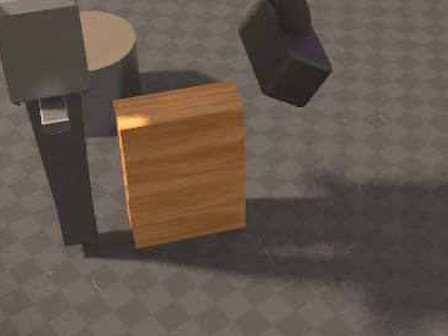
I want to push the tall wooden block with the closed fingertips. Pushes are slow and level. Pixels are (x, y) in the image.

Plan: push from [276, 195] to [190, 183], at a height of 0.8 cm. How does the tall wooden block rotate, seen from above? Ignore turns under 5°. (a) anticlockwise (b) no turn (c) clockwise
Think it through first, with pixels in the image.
In the image, it goes mostly left.
The center of mass is at [182, 167]. Projected to the push's height, it's at [186, 212].
The push's line passes above the center of mass.
Pushing left, above the center of mass, turns it counterclockwise.
Answer: a
